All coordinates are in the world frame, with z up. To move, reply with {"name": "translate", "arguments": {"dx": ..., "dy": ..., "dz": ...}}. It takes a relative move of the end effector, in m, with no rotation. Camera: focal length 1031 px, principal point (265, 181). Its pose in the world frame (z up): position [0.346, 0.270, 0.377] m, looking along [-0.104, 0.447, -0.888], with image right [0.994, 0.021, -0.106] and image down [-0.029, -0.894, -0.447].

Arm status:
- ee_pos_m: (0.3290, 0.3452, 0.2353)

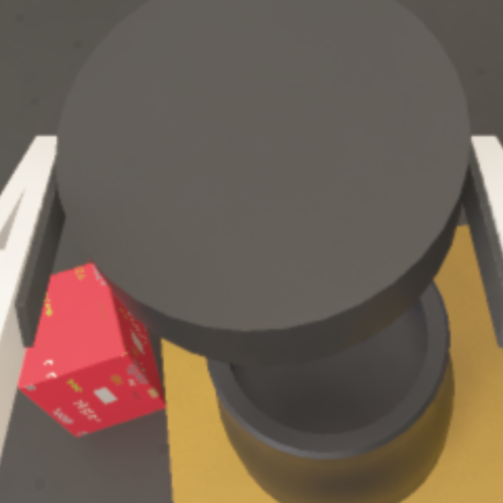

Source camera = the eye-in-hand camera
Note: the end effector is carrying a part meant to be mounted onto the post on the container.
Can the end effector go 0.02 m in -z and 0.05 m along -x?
{"name": "translate", "arguments": {"dx": -0.0500, "dy": 0.0000, "dz": -0.0200}}
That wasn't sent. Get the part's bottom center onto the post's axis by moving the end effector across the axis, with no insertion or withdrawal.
{"name": "translate", "arguments": {"dx": 0.0049, "dy": -0.0016, "dz": 0.0000}}
